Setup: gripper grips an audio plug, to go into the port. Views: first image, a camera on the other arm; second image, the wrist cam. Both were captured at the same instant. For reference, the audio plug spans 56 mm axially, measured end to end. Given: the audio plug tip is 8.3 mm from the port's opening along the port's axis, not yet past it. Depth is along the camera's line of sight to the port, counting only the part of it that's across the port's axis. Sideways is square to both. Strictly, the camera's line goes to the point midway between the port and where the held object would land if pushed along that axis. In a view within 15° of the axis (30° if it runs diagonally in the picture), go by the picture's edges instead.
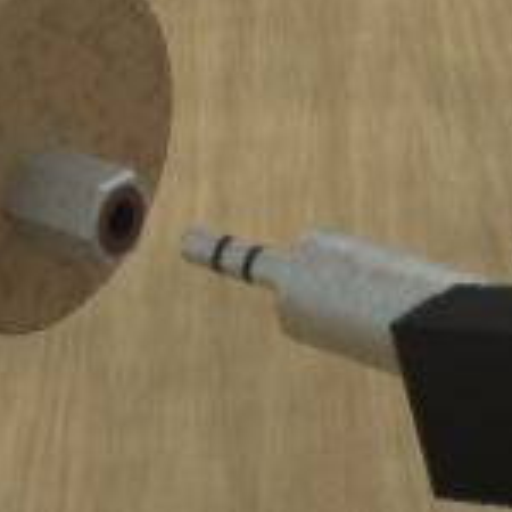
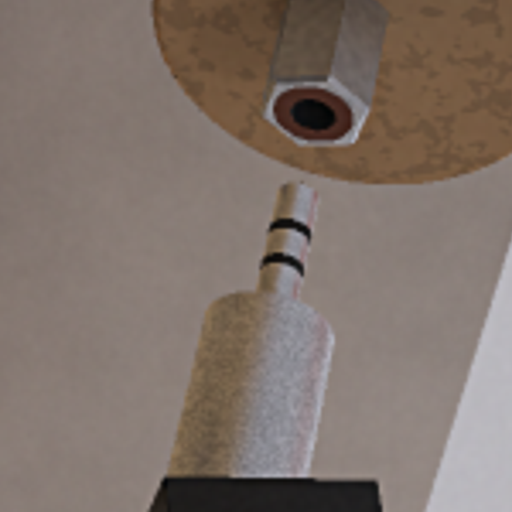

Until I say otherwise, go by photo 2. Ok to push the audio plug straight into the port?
Yes. It's lined up and straight, so guide it straight in.
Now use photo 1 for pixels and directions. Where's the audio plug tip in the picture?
(188, 242)
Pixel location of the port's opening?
(121, 220)
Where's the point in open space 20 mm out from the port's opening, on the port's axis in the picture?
(290, 277)
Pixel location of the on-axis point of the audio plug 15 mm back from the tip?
(319, 286)
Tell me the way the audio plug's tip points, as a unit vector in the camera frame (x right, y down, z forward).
[-0.73, -0.12, 0.67]
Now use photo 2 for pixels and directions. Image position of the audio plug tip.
(299, 191)
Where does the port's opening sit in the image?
(313, 114)
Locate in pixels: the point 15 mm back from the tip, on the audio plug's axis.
(266, 340)
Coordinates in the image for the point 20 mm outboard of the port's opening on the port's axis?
(271, 306)
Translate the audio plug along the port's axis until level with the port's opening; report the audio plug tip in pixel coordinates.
(315, 114)
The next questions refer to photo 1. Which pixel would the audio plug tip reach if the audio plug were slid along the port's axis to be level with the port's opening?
(120, 219)
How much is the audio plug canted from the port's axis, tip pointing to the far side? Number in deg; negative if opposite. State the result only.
0
